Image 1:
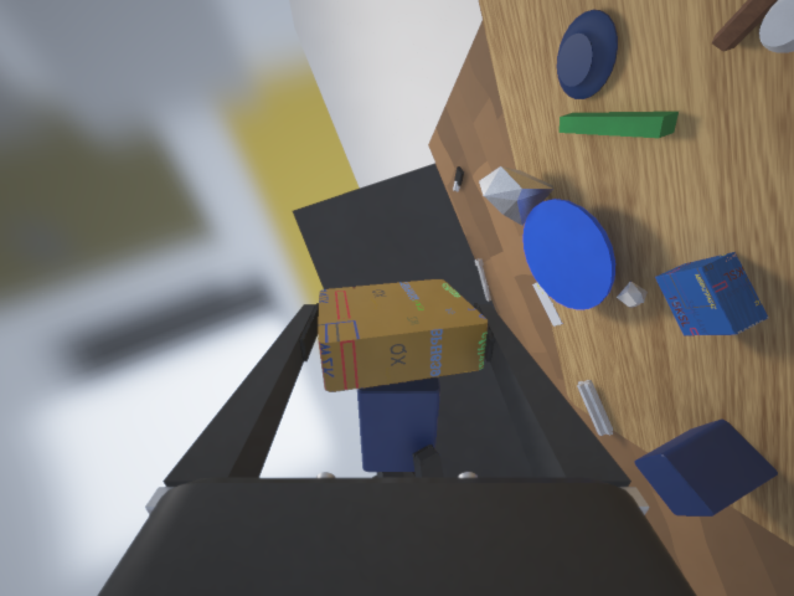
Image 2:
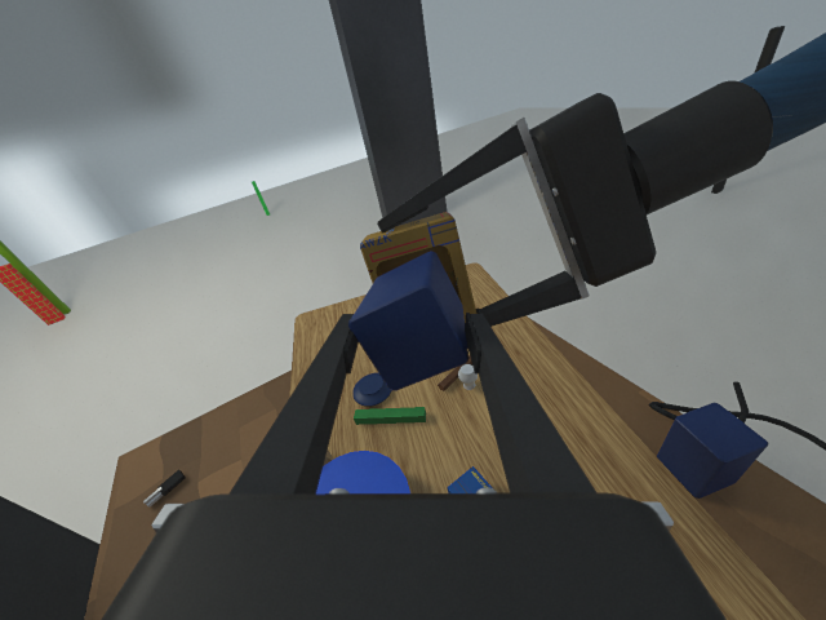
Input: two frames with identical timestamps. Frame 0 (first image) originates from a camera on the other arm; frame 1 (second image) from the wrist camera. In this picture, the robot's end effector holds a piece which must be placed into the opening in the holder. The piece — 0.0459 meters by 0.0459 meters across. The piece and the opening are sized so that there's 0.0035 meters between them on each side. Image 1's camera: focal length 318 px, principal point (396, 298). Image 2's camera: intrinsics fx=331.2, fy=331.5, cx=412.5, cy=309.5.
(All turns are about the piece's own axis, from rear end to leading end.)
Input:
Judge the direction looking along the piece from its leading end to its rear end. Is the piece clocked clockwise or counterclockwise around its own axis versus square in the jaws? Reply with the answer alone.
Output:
Clockwise
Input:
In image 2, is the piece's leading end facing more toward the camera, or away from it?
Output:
Away
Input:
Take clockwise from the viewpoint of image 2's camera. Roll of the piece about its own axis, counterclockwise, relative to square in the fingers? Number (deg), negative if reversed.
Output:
28
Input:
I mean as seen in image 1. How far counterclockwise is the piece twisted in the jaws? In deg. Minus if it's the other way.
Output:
-28
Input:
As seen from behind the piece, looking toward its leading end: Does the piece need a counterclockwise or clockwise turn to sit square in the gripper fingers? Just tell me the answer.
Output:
Clockwise
